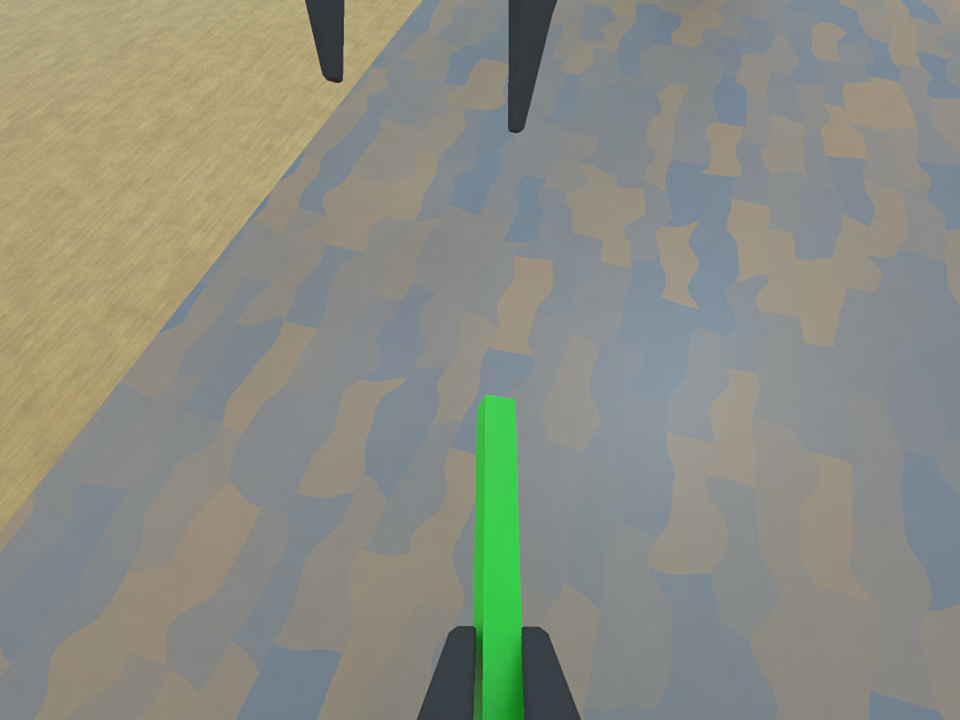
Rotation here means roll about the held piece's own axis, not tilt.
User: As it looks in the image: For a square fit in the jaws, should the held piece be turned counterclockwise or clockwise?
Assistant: Counterclockwise

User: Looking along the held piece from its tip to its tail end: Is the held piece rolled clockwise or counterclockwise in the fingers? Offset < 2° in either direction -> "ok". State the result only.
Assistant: Counterclockwise

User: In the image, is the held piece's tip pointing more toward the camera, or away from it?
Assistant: Away

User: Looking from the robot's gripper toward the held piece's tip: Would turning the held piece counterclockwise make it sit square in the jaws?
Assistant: Yes

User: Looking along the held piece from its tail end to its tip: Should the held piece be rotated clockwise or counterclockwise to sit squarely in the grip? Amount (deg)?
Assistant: 17° counterclockwise
